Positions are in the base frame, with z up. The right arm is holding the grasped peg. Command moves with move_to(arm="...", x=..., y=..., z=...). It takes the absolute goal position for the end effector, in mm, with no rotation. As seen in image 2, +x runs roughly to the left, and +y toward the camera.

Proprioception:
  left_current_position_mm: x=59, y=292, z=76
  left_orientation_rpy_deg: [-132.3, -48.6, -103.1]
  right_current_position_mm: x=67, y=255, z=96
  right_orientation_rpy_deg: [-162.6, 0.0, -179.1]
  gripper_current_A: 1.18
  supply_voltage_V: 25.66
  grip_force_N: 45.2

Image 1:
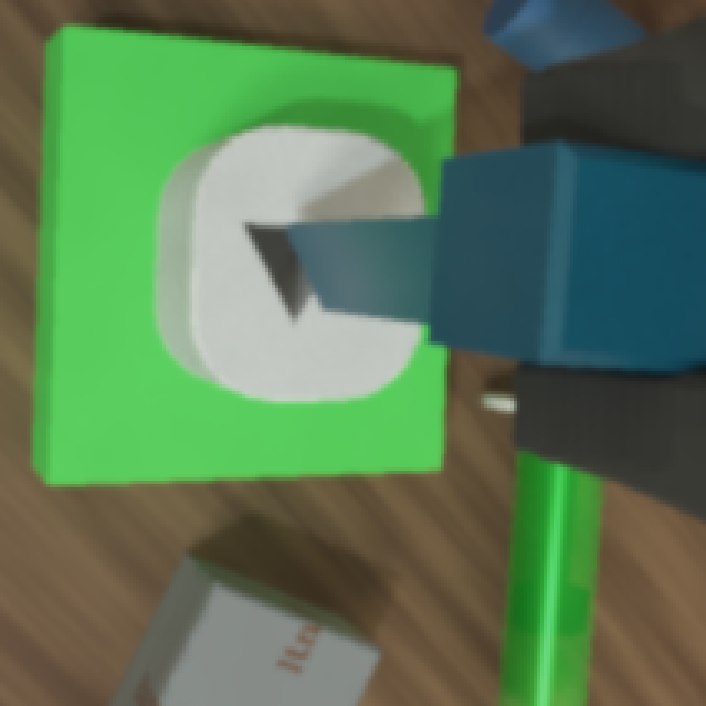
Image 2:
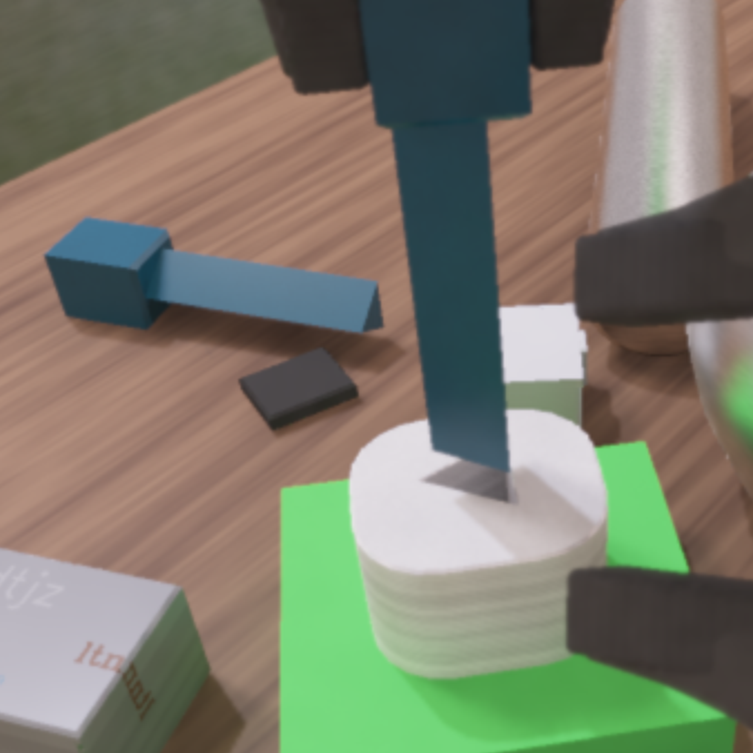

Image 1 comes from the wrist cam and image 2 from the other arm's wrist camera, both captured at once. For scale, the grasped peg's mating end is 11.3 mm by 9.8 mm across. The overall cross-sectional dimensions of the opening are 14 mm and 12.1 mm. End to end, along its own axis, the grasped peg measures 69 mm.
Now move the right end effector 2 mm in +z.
move_to(arm="right", x=67, y=255, z=98)
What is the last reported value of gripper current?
1.18 A
